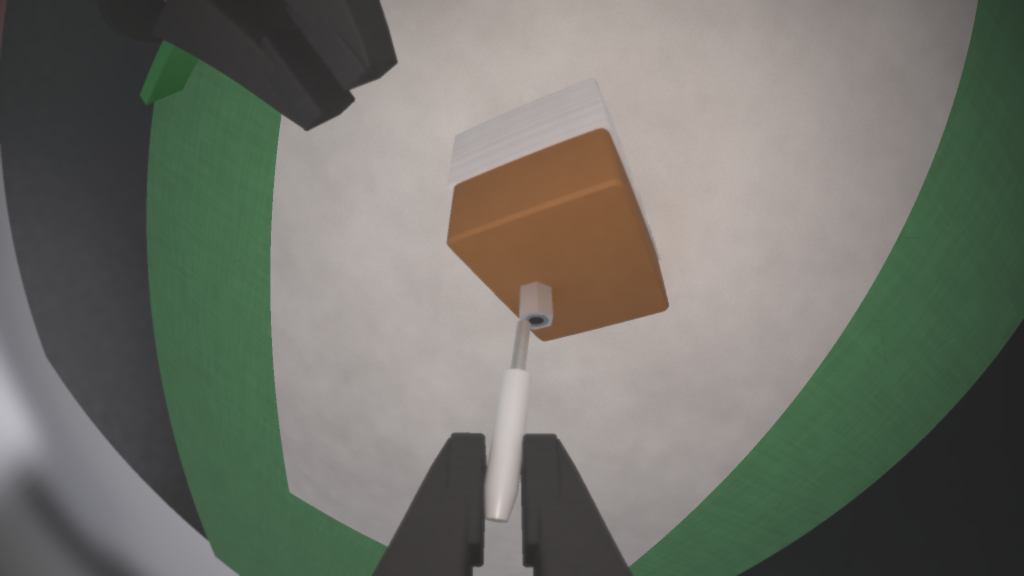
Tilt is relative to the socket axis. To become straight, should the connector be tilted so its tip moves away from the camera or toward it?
It should be tilted so its tip moves toward the camera.

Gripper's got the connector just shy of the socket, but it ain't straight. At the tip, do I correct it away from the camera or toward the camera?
Toward

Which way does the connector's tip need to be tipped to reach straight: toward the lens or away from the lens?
Toward the lens, by 7°.

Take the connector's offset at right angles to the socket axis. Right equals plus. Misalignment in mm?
-4 mm

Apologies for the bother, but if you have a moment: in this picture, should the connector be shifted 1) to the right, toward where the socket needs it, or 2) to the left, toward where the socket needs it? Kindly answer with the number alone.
1

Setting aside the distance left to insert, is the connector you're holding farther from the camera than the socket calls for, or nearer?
Nearer

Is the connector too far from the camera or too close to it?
Too close to the camera, by 5 mm.

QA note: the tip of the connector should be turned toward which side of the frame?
Left
